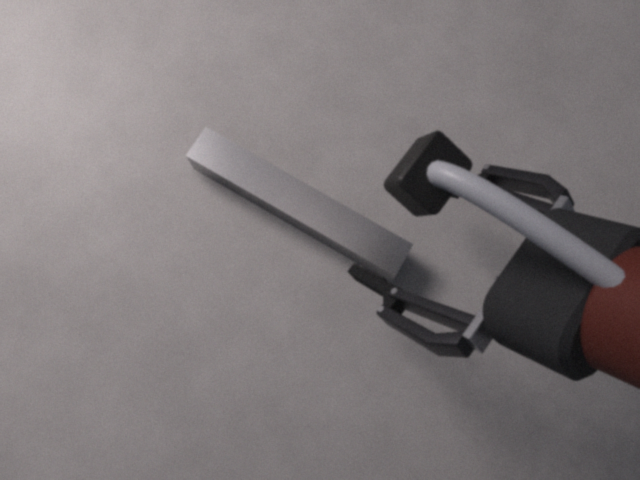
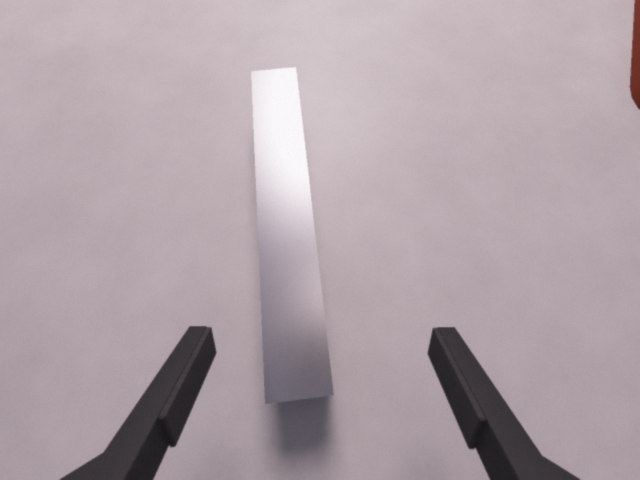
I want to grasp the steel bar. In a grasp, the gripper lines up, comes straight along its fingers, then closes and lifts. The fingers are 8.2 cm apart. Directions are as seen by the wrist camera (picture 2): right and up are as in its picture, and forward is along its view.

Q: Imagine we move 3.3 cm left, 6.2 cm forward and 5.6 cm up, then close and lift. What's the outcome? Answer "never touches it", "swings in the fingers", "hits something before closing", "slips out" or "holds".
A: holds

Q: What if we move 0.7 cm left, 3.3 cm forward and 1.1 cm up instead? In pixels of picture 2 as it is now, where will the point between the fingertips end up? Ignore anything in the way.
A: (307, 295)

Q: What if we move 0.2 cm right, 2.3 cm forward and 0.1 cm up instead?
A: (324, 320)
